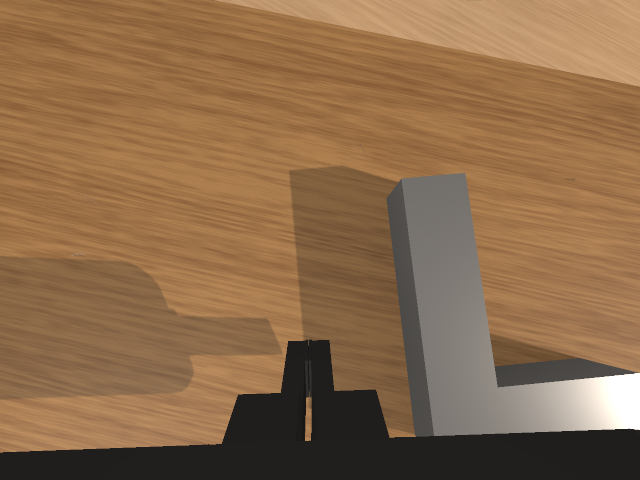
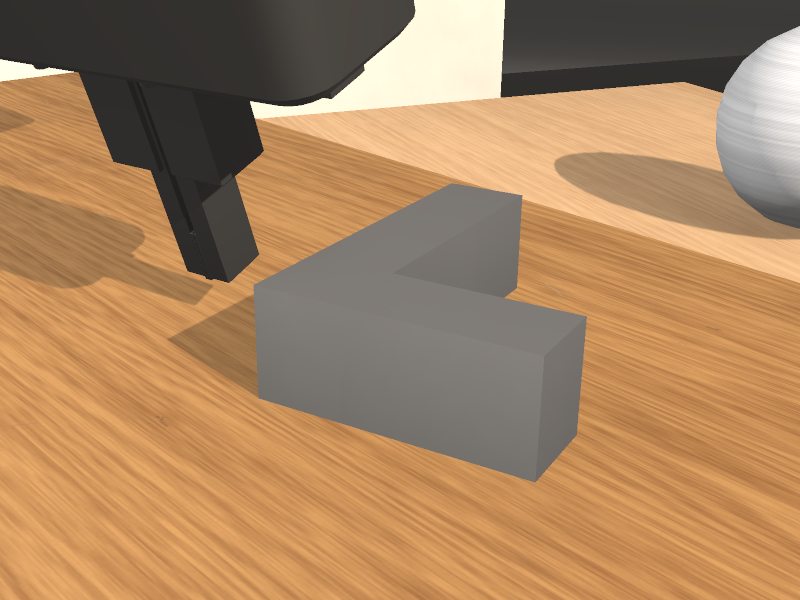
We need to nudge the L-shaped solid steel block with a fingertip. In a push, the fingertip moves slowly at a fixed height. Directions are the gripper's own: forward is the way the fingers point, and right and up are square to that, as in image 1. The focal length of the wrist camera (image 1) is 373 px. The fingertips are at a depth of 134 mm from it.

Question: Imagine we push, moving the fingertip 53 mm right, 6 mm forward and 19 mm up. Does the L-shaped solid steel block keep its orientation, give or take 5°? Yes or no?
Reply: No

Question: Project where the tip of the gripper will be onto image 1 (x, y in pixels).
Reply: [450, 296]
